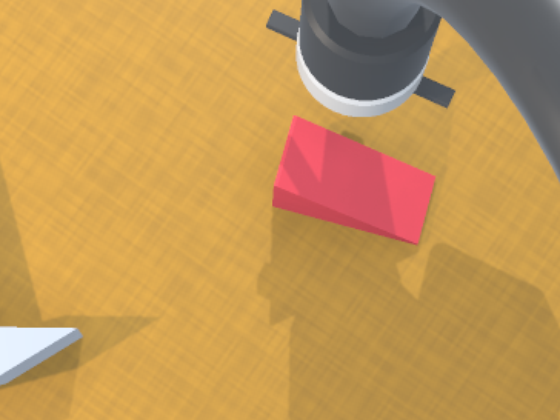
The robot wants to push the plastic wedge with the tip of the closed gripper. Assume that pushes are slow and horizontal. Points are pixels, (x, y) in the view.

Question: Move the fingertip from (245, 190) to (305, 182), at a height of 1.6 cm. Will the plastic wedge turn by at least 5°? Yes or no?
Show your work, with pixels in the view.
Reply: In the view, it goes mostly right.
The center of mass is at (334, 179).
The push's line passes through the center of mass.
Pushing right, through the center of mass, slides it with almost no turn.
Answer: No
